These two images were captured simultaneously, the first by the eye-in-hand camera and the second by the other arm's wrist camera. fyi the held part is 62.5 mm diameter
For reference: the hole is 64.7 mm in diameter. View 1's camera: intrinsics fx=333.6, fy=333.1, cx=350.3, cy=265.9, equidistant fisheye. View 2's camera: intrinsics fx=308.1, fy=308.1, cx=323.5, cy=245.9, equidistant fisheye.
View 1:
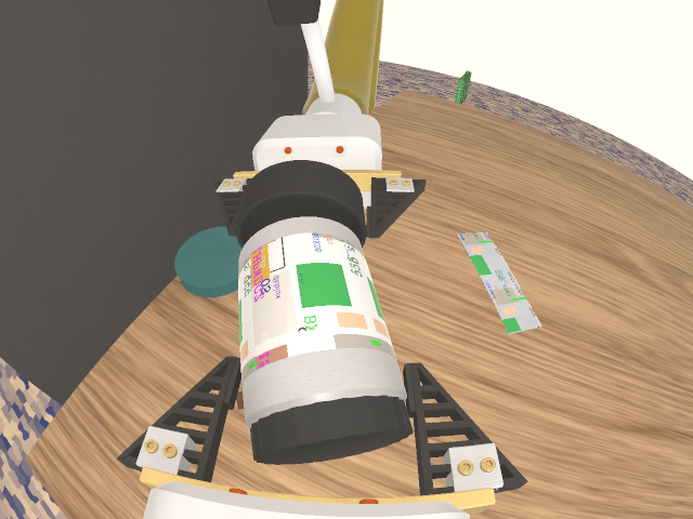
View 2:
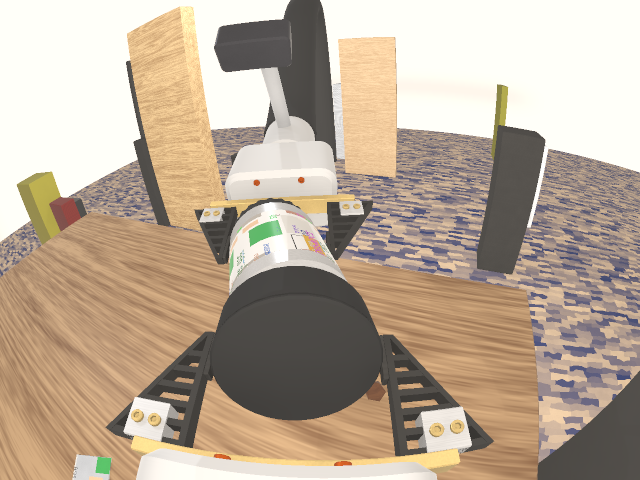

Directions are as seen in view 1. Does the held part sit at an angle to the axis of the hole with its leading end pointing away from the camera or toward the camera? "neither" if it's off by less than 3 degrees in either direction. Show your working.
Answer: Leading end at (300,260)
50 mm back along its center line: (315,350)
If it were straight, that would be at (299,356)
The difference has a component of 4.5 px toward the camera
At about 0.7 px/mm, that's 4.5 / 0.7 = 6.4 mm
Its tail end leans asin(6.4 / 50) = 7° that way, so its leading end points away from the camera
Answer: Away
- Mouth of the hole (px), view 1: (301,239)
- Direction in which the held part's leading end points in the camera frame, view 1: [-0.21, -0.76, 0.61]
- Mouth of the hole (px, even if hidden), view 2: (295,333)
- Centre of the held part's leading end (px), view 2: (294,316)
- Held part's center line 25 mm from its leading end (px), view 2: (285,288)
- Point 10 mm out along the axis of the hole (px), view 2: (294,321)
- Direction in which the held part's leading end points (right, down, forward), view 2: [0.26, 0.46, -0.85]
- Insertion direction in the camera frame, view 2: [0.11, 0.37, -0.92]
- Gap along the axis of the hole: 13.5 mm
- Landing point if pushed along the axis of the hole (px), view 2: (295,333)
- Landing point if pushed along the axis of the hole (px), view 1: (301,239)
